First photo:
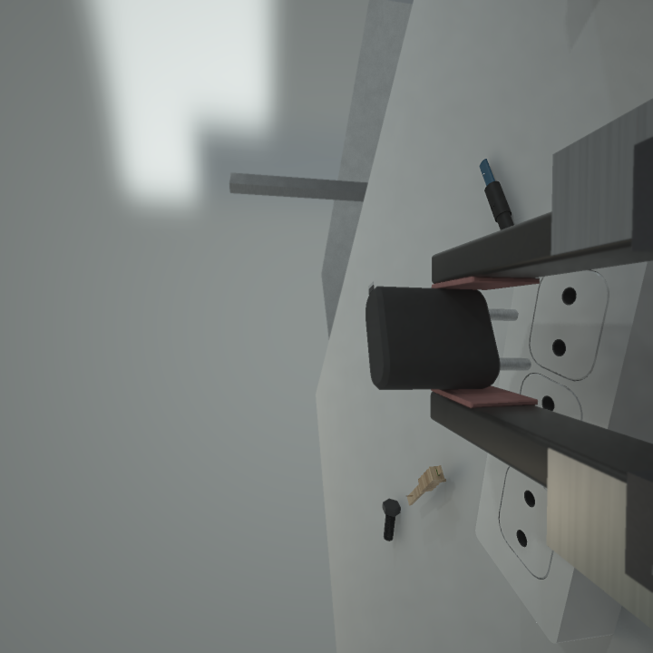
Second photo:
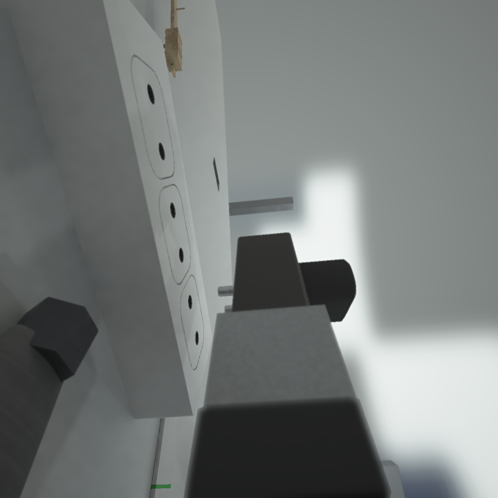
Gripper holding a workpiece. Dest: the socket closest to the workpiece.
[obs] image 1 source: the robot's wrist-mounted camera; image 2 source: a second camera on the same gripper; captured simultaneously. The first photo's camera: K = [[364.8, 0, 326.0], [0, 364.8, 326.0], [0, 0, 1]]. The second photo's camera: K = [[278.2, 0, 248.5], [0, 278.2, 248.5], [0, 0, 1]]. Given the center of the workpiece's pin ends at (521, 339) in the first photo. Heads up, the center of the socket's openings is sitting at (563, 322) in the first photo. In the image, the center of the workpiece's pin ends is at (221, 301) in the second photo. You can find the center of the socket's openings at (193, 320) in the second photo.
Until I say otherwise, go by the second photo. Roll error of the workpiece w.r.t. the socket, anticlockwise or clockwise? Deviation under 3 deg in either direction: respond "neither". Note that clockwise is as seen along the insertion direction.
Anticlockwise
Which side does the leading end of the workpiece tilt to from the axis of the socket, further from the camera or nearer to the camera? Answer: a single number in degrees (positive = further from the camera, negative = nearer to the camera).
-1
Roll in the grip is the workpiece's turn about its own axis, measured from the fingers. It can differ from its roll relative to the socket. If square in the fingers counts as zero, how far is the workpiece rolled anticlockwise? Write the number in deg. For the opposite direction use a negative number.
23
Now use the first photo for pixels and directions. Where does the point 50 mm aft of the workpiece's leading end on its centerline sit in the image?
(389, 337)
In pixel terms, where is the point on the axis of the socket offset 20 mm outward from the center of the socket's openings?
(513, 321)
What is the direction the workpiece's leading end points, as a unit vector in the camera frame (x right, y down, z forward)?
[0.99, 0.02, 0.15]
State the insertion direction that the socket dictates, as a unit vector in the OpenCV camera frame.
[0.99, 0.01, 0.16]
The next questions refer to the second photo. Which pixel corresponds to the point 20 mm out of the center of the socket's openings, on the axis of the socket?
(237, 317)
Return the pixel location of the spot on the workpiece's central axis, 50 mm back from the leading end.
(332, 292)
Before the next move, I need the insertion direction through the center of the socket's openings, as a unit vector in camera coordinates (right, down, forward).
[-0.99, 0.09, 0.05]
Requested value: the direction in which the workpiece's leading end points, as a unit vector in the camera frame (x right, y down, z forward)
[-1.00, 0.09, 0.03]
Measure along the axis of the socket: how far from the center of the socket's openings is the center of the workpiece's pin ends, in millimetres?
13 mm
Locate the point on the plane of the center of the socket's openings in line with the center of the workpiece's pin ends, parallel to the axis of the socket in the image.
(192, 303)
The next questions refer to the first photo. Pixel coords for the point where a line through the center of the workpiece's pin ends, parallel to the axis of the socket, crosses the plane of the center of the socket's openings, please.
(554, 339)
